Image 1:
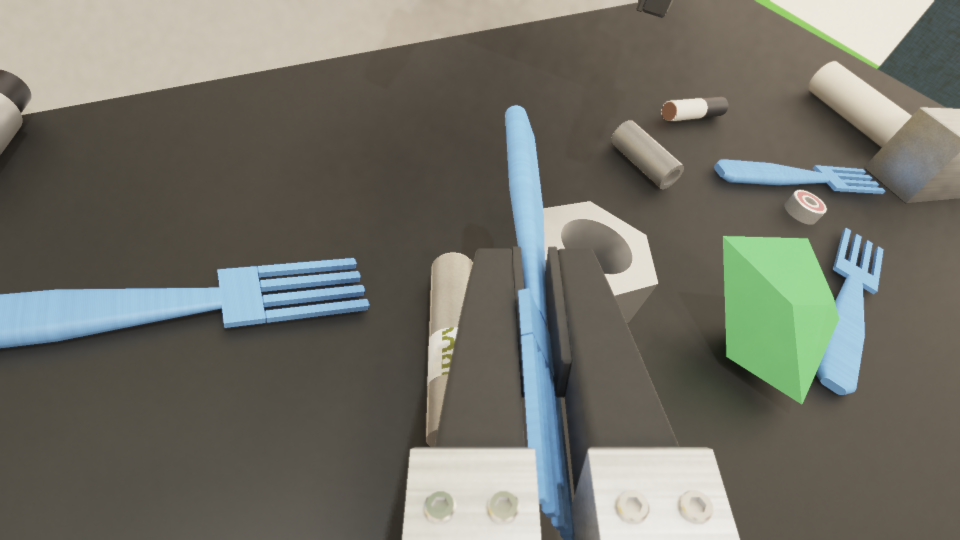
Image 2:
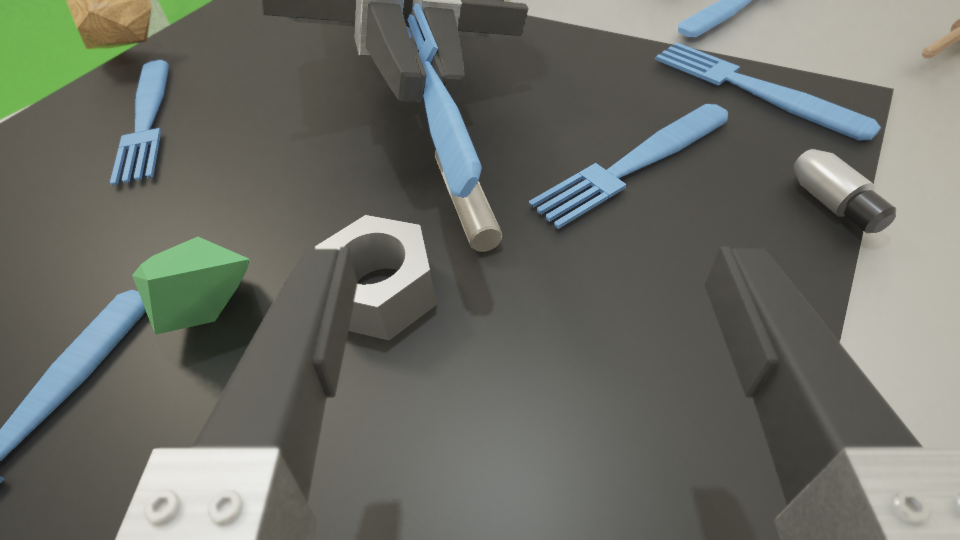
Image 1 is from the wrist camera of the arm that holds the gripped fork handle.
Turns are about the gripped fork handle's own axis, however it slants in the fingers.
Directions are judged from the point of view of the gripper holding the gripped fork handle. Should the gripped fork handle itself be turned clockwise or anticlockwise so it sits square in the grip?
clockwise

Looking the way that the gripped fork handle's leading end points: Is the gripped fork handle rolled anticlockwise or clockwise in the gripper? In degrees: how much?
20° anticlockwise

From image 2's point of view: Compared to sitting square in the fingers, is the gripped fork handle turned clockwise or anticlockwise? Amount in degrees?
20° clockwise

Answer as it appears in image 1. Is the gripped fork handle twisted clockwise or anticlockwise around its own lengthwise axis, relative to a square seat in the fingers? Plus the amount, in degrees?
20° anticlockwise
